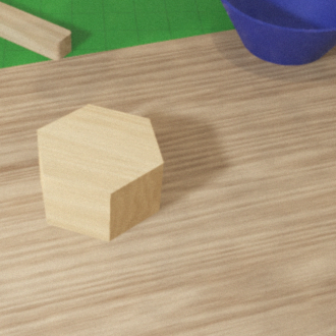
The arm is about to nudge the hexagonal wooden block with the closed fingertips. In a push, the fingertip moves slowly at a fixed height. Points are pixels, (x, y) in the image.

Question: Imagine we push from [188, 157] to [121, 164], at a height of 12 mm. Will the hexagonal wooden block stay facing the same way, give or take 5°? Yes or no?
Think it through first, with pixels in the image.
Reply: In the image, it goes mostly left.
The center of mass is at [98, 170]. Projected to the push's height, it's at [98, 180].
The push's line passes above the center of mass.
Pushing left, above the center of mass, turns it counterclockwise.
Answer: No
